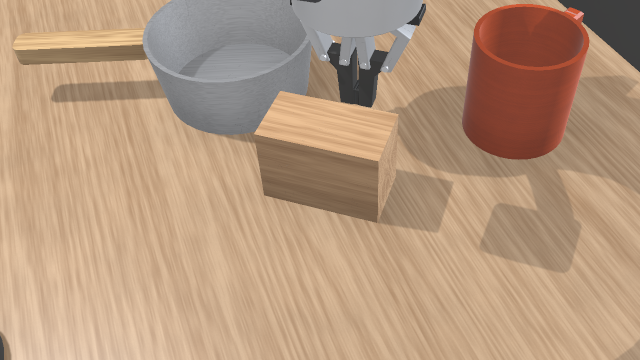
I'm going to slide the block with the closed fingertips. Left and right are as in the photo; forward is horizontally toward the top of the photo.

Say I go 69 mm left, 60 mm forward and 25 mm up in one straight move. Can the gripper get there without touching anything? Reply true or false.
false
